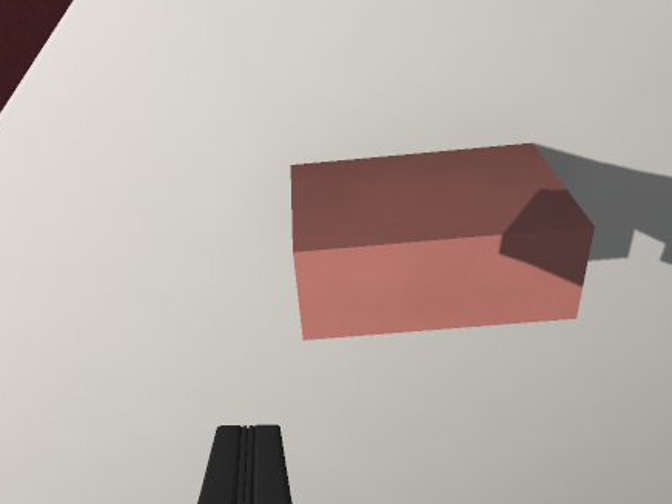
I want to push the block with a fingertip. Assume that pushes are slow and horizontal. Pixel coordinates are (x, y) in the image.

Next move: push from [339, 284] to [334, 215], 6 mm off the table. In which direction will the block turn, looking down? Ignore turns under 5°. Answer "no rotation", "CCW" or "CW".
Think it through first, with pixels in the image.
In the image, it goes mostly up.
The center of mass is at [423, 236]. Projected to the push's height, it's at [412, 201].
The push's line passes left of the center of mass.
Pushing up, left of the center of mass, turns it clockwise.
Answer: CW
